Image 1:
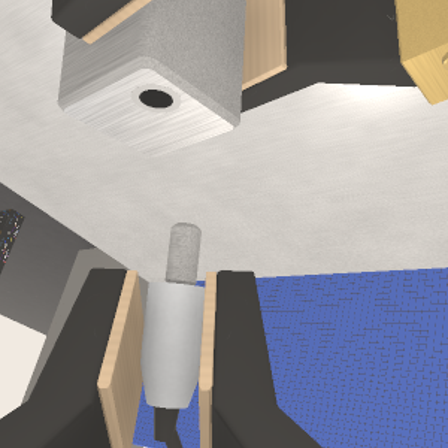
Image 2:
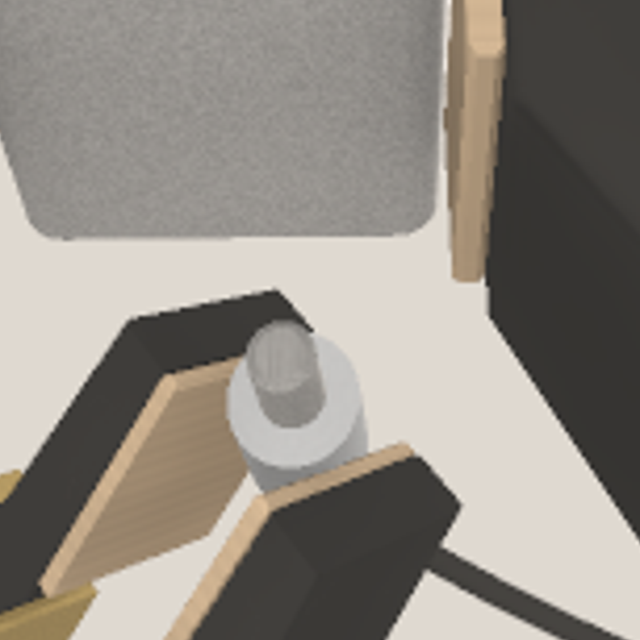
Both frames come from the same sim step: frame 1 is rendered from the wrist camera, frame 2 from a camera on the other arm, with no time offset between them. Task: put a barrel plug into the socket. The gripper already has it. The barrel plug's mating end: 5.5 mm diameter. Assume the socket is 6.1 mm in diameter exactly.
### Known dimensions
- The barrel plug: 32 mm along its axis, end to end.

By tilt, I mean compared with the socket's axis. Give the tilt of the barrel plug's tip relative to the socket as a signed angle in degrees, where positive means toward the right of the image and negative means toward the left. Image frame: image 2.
-4°

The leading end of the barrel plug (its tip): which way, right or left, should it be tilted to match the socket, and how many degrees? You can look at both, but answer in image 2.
Right, 4°

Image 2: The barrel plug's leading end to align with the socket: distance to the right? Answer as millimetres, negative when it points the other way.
-5.4

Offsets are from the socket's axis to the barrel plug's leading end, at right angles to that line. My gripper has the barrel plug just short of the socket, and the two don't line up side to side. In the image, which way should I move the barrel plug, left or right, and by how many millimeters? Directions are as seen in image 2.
Left, 5.4 mm

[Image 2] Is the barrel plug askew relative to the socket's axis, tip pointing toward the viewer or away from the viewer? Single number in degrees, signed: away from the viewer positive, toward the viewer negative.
-5

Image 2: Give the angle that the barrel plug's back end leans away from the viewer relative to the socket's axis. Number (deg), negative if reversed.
5

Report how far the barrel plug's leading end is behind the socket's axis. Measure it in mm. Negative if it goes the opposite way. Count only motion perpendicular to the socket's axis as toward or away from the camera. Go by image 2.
-4.9

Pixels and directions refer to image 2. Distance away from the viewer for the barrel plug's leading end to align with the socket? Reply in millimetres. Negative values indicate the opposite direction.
4.9
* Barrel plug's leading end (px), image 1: (186, 225)
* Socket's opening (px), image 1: (156, 99)
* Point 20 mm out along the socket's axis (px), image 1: (147, 204)
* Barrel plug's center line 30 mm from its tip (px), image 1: (168, 395)
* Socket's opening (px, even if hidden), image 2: (173, 152)
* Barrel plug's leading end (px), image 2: (280, 352)
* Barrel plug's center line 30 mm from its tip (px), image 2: (312, 461)
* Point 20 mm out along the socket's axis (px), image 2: (199, 293)
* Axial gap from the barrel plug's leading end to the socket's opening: 22.5 mm
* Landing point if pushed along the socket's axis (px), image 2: (264, 201)
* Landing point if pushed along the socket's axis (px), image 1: (194, 108)

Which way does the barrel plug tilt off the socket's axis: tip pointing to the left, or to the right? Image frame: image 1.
Right

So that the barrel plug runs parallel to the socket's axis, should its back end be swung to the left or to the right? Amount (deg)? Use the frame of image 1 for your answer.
Right, 2°
